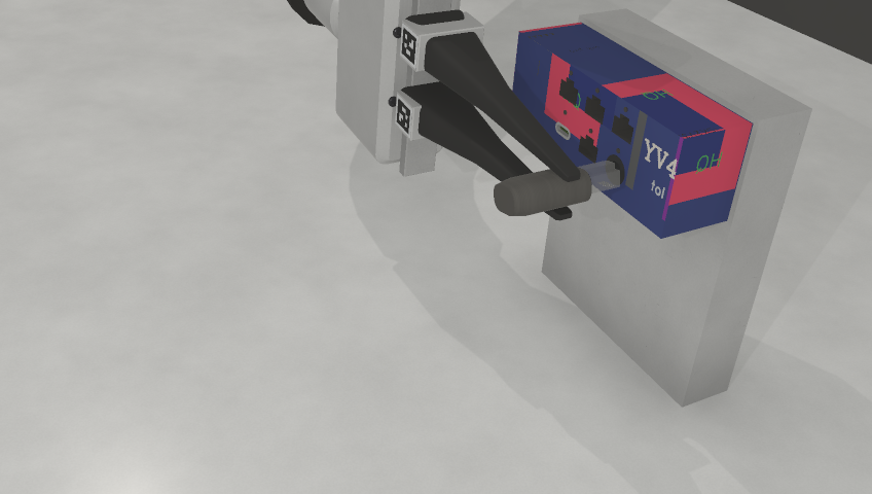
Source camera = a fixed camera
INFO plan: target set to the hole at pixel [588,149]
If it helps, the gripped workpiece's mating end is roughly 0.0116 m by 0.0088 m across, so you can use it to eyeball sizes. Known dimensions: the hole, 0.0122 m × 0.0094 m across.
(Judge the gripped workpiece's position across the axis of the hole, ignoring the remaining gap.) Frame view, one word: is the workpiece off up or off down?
down
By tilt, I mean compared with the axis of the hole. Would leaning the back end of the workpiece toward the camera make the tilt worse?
No
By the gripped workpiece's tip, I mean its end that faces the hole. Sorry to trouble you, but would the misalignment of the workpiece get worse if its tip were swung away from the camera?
No
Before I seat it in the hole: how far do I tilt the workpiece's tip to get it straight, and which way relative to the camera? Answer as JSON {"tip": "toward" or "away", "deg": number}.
{"tip": "away", "deg": 2}
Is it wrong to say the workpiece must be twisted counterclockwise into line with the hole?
Yes
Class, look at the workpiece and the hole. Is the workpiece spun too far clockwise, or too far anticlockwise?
anticlockwise
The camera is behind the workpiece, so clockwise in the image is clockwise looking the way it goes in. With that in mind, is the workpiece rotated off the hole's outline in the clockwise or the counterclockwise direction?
It's rotated off in the counterclockwise direction.
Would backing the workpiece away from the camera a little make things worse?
No
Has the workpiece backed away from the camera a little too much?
No
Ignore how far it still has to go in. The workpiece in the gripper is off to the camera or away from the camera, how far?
To the camera, 20.4 mm.
